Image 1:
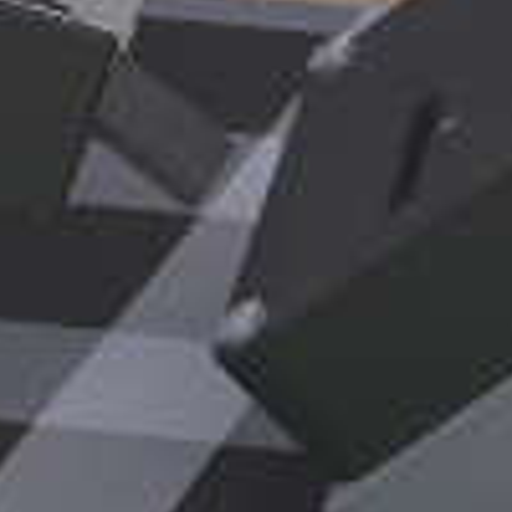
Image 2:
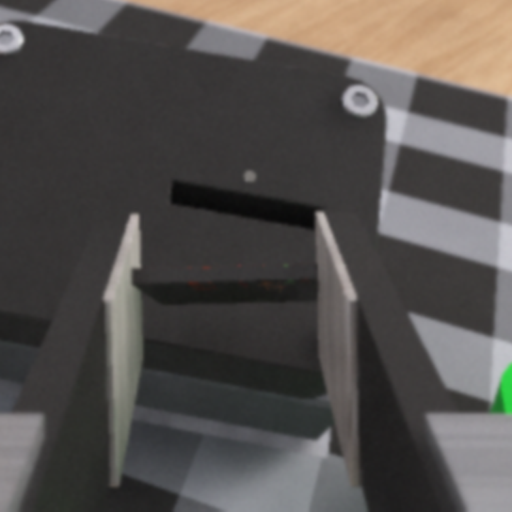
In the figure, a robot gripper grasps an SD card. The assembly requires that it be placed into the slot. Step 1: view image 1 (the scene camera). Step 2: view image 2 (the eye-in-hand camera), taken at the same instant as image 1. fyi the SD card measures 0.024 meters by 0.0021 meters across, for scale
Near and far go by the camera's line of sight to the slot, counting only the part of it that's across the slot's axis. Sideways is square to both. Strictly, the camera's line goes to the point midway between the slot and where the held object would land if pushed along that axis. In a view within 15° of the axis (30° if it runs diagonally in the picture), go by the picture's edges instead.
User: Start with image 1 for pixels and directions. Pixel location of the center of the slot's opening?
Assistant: (413, 152)

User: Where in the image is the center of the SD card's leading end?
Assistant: (213, 177)

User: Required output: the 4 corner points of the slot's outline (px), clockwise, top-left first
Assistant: (414, 109), (443, 88), (411, 197), (381, 218)

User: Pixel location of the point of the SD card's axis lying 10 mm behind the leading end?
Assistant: (141, 119)

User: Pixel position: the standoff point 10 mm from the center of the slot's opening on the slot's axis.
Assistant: (352, 87)

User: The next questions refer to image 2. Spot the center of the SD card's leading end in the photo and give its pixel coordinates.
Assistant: (239, 296)

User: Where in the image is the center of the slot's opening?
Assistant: (245, 205)

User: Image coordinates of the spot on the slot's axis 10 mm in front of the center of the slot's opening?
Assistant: (252, 184)

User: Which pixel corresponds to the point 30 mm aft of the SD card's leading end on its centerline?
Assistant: (224, 275)

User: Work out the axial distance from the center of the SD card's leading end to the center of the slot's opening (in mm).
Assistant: 10.8 mm

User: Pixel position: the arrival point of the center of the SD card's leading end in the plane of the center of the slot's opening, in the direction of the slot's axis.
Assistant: (233, 314)

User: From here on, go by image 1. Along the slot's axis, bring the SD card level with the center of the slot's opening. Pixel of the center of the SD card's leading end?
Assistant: (281, 246)

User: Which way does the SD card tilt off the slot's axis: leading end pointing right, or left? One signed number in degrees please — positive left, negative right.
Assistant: -7

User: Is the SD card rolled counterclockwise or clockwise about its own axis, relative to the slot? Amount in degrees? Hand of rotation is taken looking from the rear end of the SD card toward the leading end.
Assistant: Counterclockwise, 10°

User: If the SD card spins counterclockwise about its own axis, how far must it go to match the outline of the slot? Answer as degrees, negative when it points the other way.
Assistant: -10

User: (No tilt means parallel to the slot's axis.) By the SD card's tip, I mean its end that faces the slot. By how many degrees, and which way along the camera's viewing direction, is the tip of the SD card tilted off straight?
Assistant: 12° toward the camera
